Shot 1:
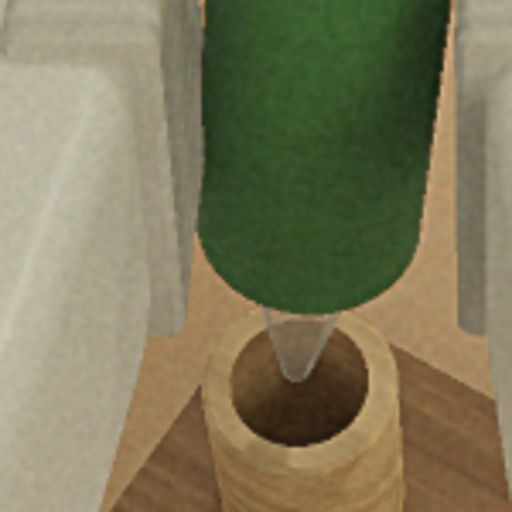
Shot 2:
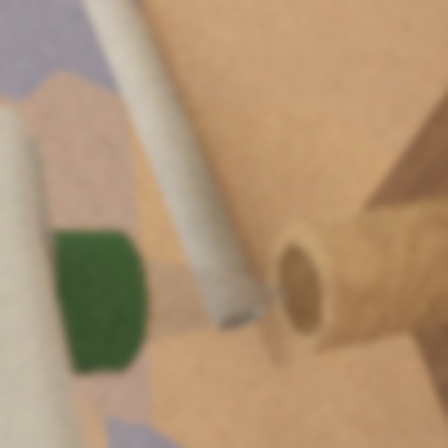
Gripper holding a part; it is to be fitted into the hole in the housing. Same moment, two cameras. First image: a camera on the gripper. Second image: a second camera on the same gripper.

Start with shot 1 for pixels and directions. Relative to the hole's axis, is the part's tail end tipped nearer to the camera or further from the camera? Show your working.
Tip at (295, 370)
30 mm back along its center line: (319, 96)
If it were straight, that would be at (267, 143)
The difference has a component of 42.3 px further from the camera
At about 14.66 px/mm, that's 42.3 / 14.66 = 2.9 mm
Its tail end leans asin(2.9 / 30) = 6° that way, so its tip points nearer to the camera
So: Further
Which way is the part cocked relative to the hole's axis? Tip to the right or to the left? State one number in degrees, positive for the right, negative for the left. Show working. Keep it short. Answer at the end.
Tip at (295, 370)
30 mm back along its center line: (319, 96)
If it were straight, that would be at (267, 143)
The difference has a component of 58.7 px to the right
At about 17.12 px/mm, that's 58.7 / 17.12 = 3.4 mm
Its tail end leans asin(3.4 / 30) = 7° that way, so its tip points to the left
So: -7
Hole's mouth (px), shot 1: (299, 382)
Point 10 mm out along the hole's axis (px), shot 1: (290, 314)
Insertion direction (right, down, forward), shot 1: [0.00, 0.58, 0.82]
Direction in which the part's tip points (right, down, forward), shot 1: [-0.10, 0.66, 0.74]
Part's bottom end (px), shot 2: (282, 295)
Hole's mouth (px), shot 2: (299, 290)
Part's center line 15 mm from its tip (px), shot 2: (142, 300)
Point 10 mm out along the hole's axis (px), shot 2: (211, 307)
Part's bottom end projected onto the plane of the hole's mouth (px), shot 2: (299, 291)
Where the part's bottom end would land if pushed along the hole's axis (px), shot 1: (297, 383)
